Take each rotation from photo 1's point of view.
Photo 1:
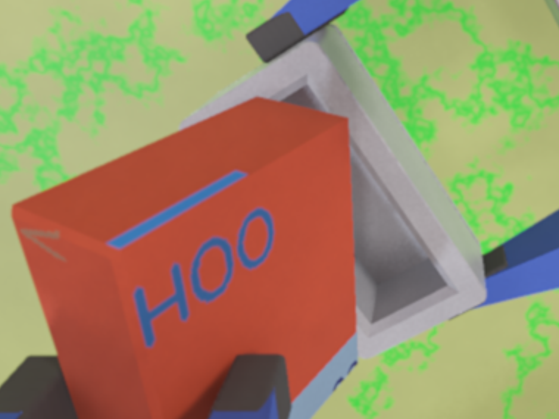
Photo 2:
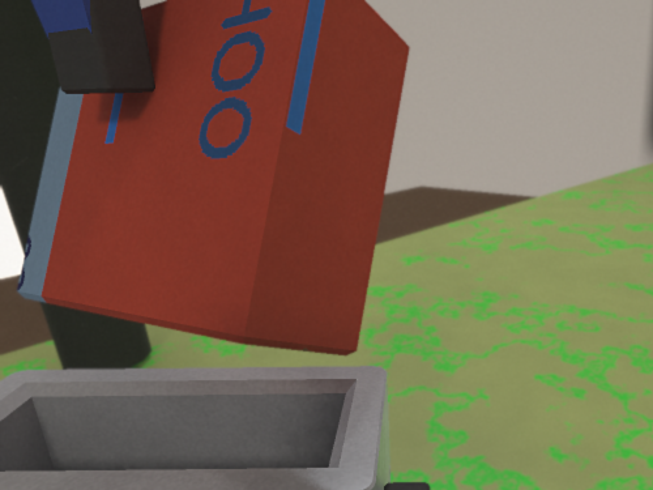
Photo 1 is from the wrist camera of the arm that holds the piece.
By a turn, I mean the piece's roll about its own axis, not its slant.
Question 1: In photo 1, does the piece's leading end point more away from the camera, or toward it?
away
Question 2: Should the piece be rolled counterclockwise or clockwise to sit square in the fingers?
counterclockwise
